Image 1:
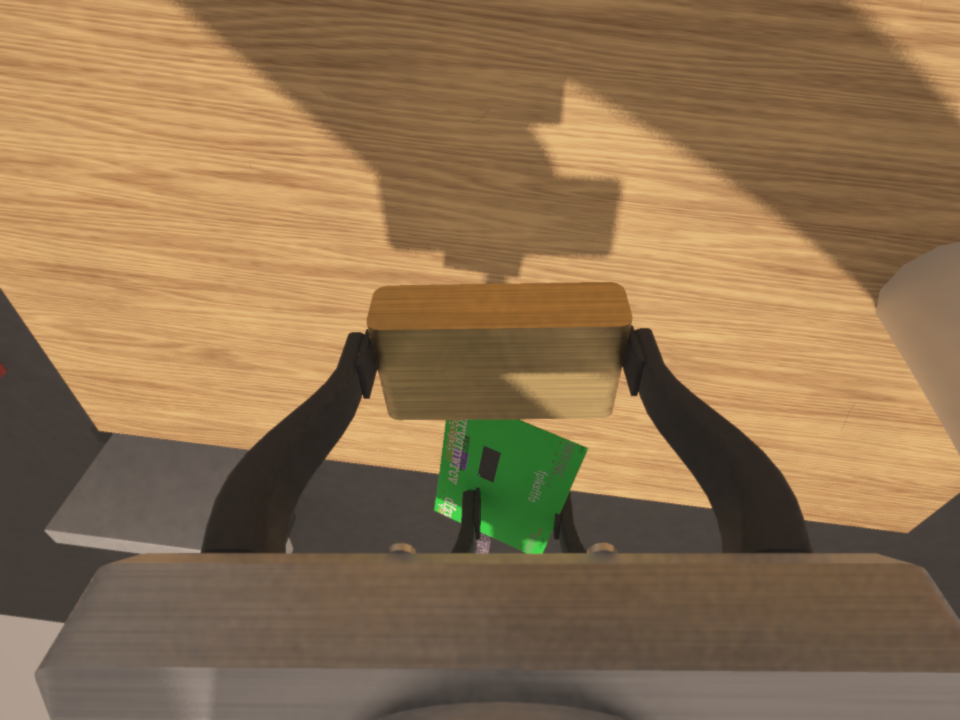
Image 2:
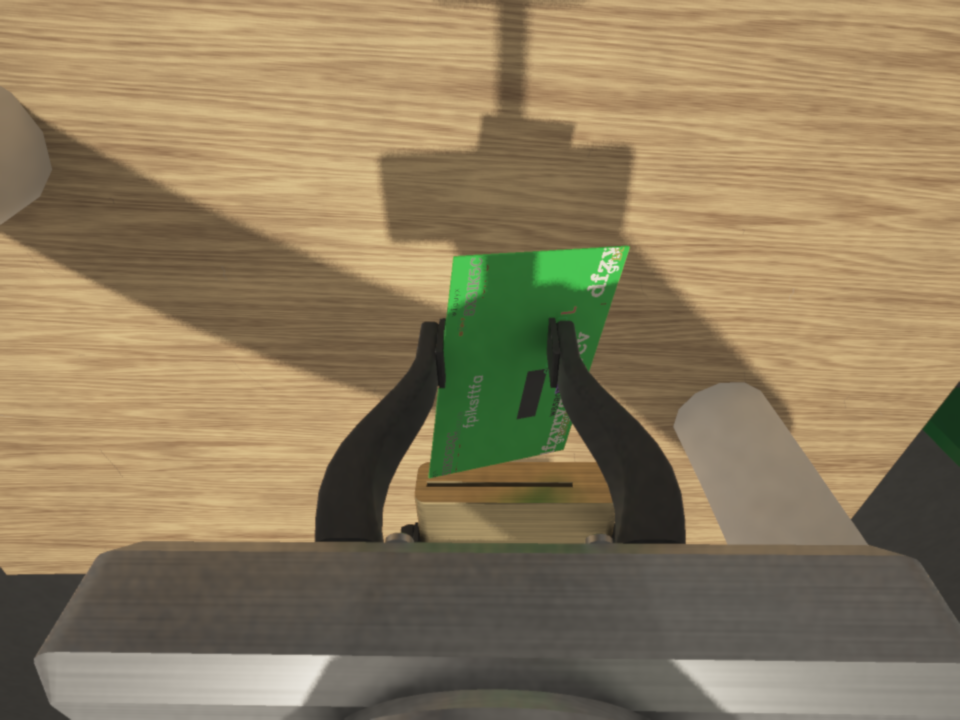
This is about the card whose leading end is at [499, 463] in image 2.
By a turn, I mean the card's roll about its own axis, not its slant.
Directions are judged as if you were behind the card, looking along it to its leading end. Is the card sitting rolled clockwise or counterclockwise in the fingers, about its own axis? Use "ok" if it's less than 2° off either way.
Counterclockwise
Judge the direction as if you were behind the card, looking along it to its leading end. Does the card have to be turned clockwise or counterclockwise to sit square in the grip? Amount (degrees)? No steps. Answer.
Clockwise, 23°
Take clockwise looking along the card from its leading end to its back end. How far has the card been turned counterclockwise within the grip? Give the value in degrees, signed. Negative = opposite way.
-23
